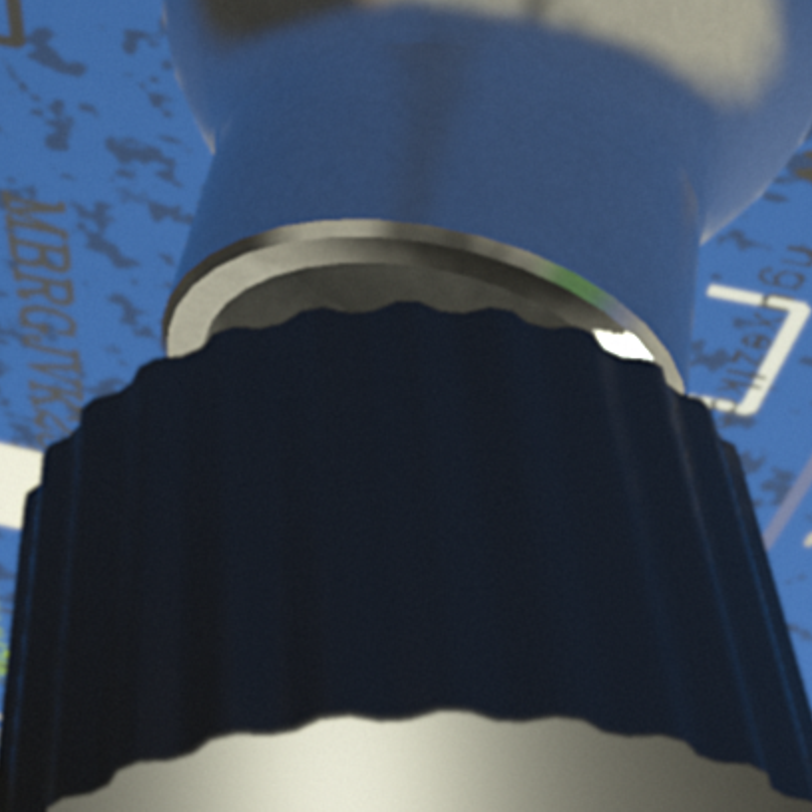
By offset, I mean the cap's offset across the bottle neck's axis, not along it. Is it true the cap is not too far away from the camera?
Yes

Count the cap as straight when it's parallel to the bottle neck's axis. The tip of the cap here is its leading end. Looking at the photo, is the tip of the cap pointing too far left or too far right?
It's pointing too far left.

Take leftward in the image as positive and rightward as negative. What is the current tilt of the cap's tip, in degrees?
13°

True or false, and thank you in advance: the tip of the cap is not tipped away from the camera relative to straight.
False
